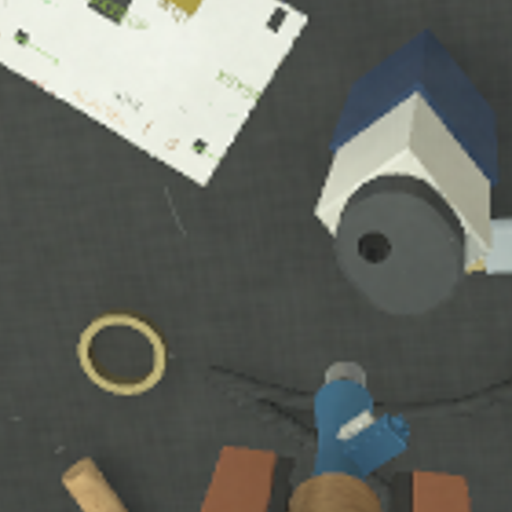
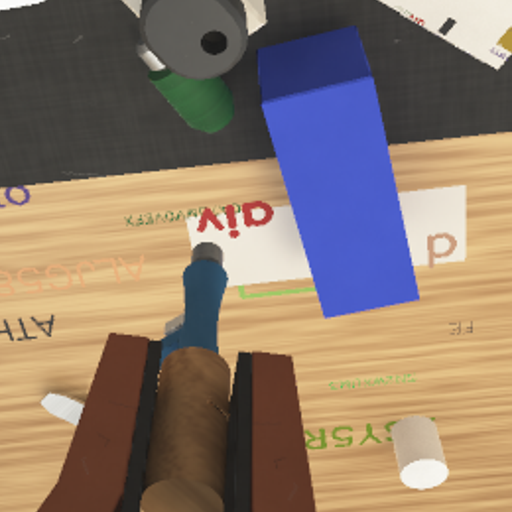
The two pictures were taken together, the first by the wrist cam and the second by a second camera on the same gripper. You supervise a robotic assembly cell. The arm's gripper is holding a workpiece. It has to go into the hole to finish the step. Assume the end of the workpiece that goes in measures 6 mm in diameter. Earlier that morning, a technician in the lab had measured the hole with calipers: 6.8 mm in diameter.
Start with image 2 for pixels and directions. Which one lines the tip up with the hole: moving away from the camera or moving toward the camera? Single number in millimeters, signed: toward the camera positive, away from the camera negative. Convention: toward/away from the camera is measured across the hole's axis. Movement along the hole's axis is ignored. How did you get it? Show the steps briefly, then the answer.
Image 2: tip at [207, 253], hole at [214, 42]
Image 1: tip at [345, 378], hole at [374, 247]
Let g be the gap along the axis, d the offset away from image 2's camera, and s the offset to the right in image 2
s ≈ -1.5 mm
In image 2 it looks 39.7 mm out along the axis: 0.47 g + 0.88 d + 0.01 s = 39.7
In image 1 it looks 19.2 mm out along the axis: 0.42 g - 0.9 d + 0.16 s = 19.2
Solving: g = 66.7 mm, d = 9.5 mm
=> 9.5

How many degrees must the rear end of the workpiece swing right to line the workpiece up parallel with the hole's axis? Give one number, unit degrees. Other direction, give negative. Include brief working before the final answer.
Tip at [207, 253]
50 mm back along its center line: [183, 494]
If it were straight, that would be at [206, 504]
The difference has a component of 23.3 px left
At about 7.31 px/mm, that's 23.3 / 7.31 = 3.2 mm
Its rear end leans asin(3.2 / 50) = 4° that way, so its tip points right
=> 4

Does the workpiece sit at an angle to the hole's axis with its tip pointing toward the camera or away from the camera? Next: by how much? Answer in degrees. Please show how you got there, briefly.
Tip at [207, 253]
50 mm back along its center line: [183, 494]
If it were straight, that would be at [206, 504]
The difference has a component of 8.9 px toward the camera
At about 4.43 px/mm, that's 8.9 / 4.43 = 2.0 mm
Its rear end leans asin(2.0 / 50) = 2° that way, so its tip points away from the camera
=> Away, 2 deg
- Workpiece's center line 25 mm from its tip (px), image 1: [336, 491]
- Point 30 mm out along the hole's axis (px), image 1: [359, 316]
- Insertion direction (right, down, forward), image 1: [0.09, -0.29, 0.95]
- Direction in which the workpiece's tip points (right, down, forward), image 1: [0.03, -0.33, 0.94]
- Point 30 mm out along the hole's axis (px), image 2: [214, 107]
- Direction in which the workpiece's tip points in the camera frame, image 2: [0.06, -0.47, 0.88]
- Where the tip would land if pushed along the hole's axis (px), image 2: [208, 74]
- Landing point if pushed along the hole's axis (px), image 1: [382, 205]
